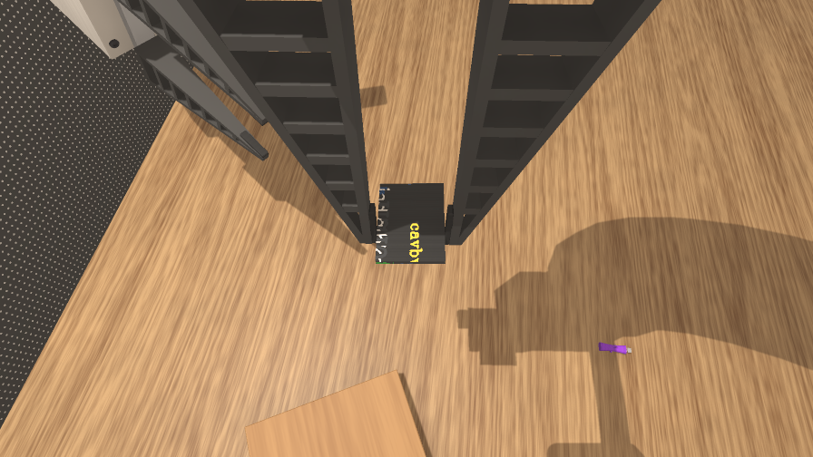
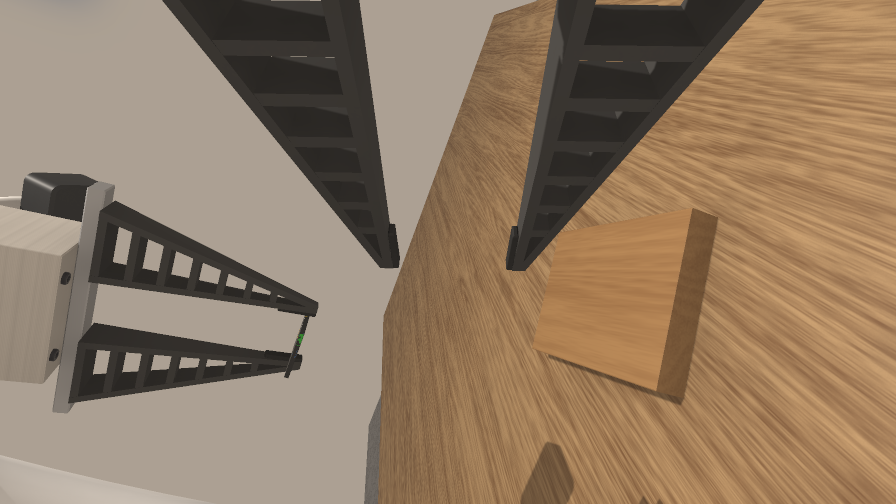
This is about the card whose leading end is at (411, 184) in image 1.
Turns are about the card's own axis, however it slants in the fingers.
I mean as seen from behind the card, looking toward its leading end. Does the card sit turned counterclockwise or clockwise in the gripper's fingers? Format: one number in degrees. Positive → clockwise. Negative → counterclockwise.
-3
